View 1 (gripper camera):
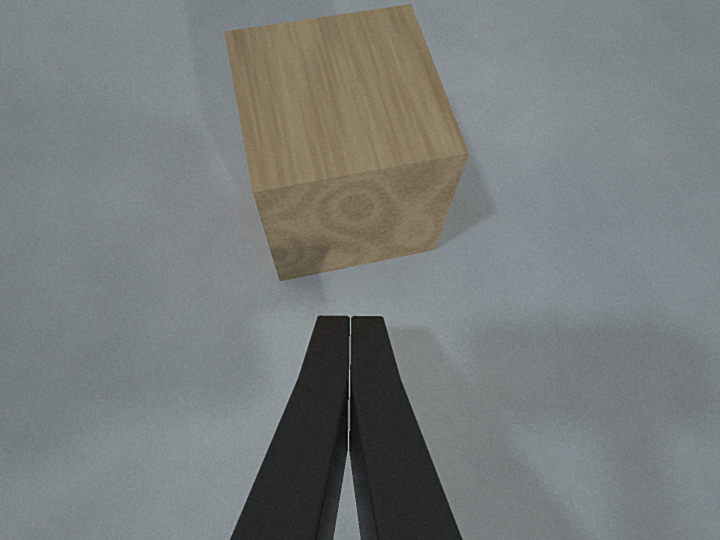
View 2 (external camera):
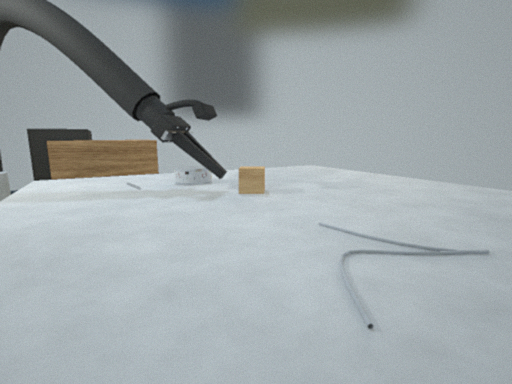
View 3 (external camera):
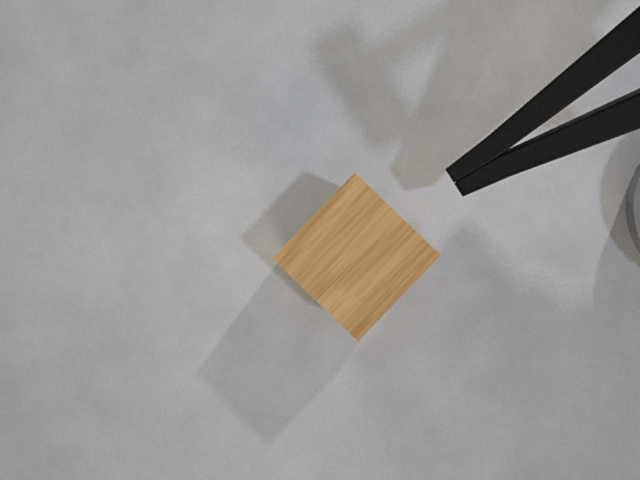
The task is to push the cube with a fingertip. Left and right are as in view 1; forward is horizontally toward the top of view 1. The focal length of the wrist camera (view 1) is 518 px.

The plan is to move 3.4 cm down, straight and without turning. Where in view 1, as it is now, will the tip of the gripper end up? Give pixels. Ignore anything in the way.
(349, 385)

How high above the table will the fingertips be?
-0.4 cm

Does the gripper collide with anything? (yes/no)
yes

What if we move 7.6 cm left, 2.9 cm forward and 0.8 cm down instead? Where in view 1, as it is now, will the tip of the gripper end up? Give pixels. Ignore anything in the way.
(41, 243)

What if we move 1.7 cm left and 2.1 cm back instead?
(261, 454)
